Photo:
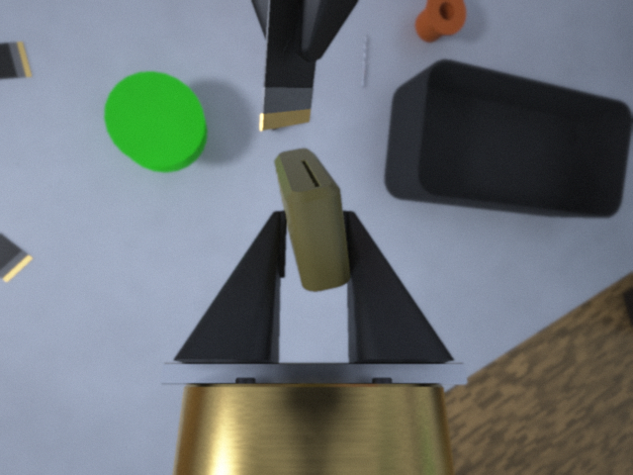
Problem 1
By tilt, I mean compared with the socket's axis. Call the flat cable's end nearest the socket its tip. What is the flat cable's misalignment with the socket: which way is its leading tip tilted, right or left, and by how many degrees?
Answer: Left, 16 degrees
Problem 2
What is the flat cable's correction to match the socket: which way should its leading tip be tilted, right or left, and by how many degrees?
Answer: Right, 16 degrees
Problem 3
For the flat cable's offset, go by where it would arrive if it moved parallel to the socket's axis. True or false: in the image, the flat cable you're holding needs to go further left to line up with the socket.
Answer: False
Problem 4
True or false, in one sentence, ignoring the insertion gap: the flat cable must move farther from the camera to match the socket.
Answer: True, it must move farther from the camera.
